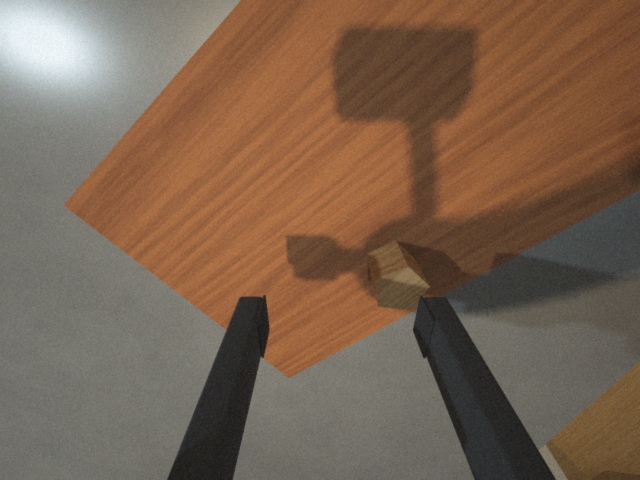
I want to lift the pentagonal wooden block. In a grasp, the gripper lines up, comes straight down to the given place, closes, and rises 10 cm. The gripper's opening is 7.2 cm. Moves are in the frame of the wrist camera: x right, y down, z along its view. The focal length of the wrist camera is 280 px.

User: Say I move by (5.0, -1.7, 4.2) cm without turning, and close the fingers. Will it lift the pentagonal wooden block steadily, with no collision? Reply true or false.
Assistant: true

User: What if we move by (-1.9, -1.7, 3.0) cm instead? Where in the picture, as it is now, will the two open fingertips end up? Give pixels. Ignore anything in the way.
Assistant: (244, 271) and (366, 272)

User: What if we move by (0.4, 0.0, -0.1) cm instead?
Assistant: (275, 313) and (424, 313)

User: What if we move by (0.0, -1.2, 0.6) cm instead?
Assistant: (269, 286) and (412, 287)

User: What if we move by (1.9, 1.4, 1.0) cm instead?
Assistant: (308, 334) and (445, 335)

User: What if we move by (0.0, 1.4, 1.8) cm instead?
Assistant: (273, 329) and (405, 329)

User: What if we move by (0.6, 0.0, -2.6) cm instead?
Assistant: (269, 329) and (452, 330)
